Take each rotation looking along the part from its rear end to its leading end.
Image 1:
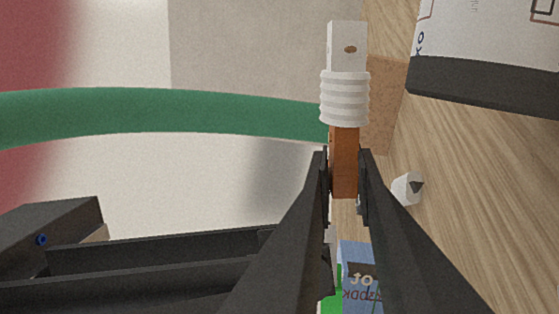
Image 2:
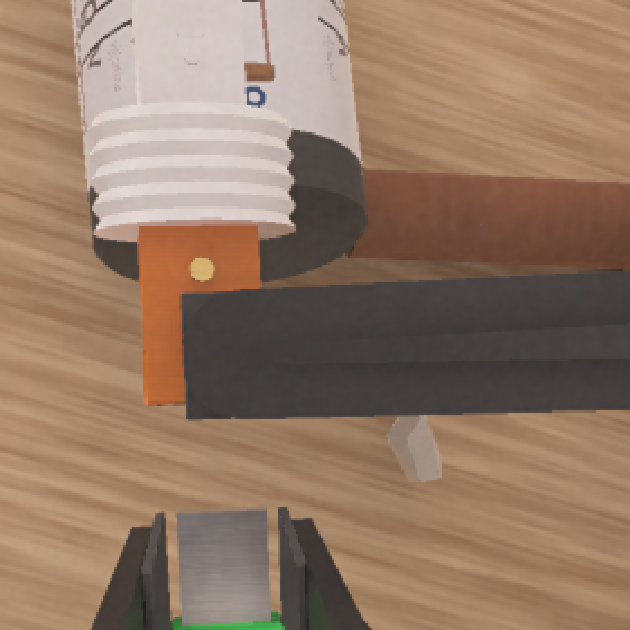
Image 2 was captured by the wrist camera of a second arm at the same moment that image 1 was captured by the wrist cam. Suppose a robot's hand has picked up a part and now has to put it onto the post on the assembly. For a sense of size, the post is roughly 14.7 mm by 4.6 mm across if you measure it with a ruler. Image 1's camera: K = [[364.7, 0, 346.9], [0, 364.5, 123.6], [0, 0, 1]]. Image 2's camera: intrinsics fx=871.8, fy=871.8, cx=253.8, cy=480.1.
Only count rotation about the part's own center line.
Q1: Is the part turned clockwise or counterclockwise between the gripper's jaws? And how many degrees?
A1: Counterclockwise, 7°
